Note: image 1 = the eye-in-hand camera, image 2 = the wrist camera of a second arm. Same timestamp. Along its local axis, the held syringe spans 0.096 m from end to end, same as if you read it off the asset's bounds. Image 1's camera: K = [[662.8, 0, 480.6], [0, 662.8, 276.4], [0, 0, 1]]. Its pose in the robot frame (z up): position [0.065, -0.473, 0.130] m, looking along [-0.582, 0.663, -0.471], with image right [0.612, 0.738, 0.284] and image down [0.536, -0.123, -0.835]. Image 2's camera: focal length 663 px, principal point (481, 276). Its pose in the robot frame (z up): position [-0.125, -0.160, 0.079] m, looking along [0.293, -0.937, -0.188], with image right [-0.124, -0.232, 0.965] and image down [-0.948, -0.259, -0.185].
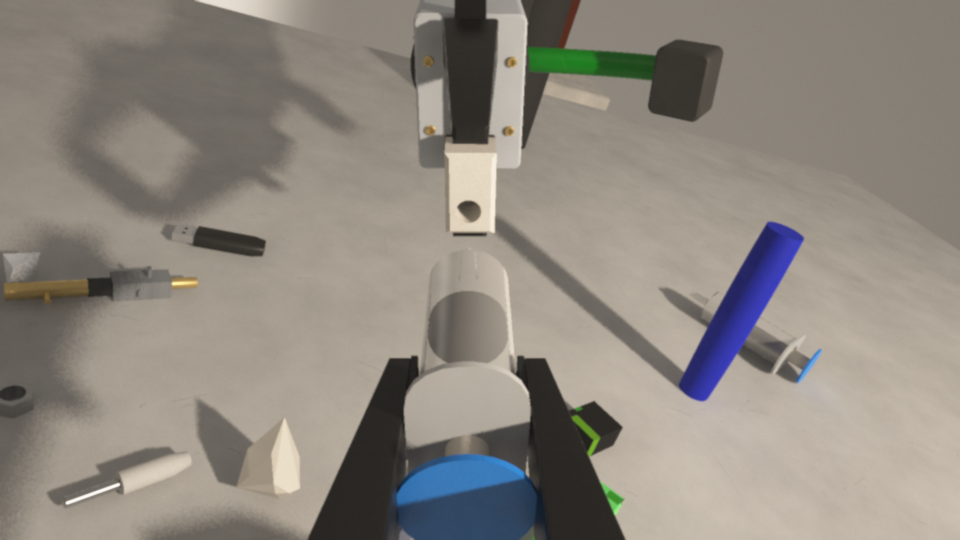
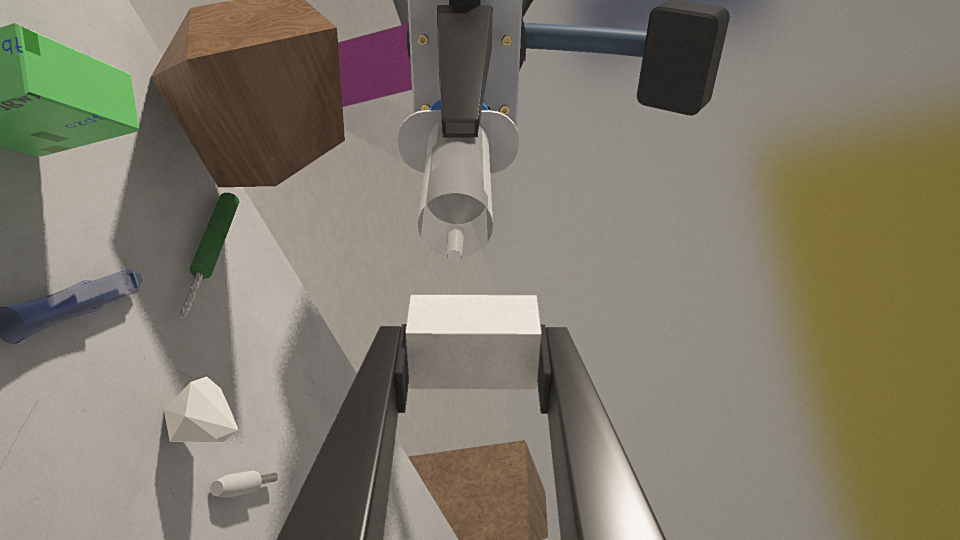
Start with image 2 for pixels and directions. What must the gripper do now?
It's lined up and straight, so slide it straight in.
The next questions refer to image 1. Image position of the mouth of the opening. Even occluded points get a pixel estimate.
(468, 211)
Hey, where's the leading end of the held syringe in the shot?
(468, 253)
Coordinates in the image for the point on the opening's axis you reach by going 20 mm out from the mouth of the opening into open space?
(468, 239)
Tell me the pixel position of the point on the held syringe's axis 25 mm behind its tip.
(468, 299)
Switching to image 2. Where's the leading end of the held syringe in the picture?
(454, 256)
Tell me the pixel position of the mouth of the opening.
(449, 320)
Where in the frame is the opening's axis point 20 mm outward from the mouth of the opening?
(452, 275)
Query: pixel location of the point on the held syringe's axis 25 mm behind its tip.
(455, 213)
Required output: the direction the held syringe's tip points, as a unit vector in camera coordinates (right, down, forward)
[0.01, 0.58, -0.82]
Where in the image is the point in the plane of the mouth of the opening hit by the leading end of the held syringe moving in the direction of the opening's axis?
(451, 320)
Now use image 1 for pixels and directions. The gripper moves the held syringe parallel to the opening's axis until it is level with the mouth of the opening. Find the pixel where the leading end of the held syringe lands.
(468, 210)
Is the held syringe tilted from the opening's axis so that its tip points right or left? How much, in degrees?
0°
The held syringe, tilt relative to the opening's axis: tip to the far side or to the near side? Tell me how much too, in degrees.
0°
